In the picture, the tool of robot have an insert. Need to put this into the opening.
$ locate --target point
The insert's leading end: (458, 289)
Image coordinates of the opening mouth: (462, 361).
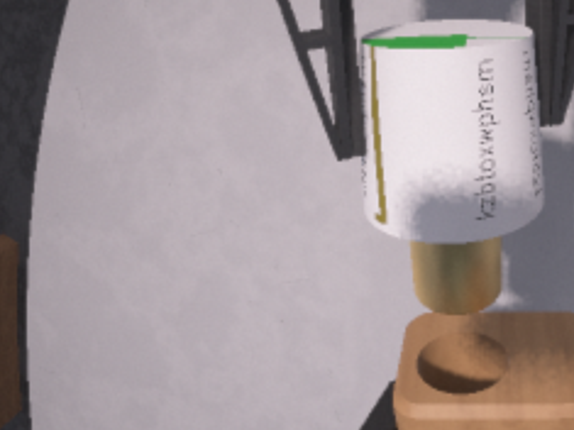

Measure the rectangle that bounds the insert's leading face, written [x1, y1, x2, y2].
[416, 267, 499, 315]
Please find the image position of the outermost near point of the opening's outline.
(464, 394)
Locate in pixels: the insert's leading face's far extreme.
(457, 267)
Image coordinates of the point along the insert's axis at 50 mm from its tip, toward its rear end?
(446, 35)
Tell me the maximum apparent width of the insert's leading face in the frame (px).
83 px
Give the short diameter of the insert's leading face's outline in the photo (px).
48 px
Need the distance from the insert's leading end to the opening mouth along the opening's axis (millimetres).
17.0 mm
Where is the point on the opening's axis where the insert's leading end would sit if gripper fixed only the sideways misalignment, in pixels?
(458, 297)
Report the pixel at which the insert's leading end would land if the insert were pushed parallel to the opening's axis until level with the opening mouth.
(462, 353)
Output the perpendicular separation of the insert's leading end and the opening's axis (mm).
2.5 mm
